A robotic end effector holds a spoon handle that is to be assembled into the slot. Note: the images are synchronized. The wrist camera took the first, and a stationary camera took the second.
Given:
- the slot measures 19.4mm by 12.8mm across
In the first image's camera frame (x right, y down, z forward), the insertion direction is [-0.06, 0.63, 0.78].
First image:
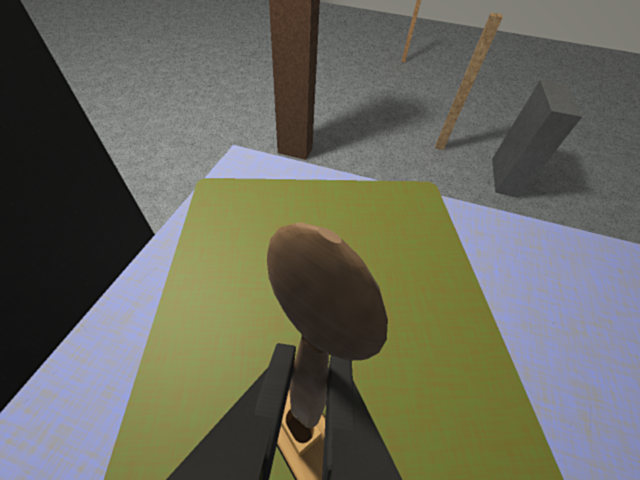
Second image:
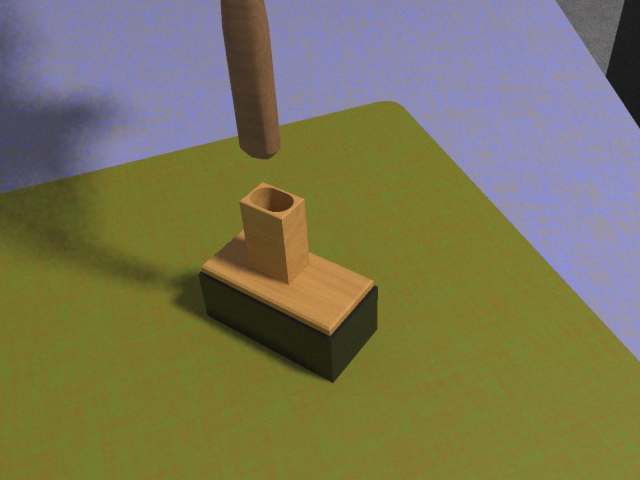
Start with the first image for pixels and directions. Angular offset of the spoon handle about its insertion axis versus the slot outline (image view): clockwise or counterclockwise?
counterclockwise
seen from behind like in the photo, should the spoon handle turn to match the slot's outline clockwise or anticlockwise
clockwise
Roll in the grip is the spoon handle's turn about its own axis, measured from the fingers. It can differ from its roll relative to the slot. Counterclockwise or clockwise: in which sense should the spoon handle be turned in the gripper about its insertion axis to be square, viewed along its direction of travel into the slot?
Counterclockwise
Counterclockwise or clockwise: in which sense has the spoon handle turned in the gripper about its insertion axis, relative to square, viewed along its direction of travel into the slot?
Clockwise
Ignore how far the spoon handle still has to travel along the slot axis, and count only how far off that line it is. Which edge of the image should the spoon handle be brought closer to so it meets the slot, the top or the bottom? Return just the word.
bottom
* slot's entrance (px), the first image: (299, 424)
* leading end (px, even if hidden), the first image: (305, 413)
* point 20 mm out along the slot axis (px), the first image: (300, 418)
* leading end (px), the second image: (261, 154)
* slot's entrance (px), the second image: (271, 199)
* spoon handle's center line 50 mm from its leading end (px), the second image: (246, 31)
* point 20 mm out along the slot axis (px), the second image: (267, 159)
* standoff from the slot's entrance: 24 mm
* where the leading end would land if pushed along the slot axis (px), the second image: (267, 203)
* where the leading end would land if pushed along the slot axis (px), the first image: (304, 420)
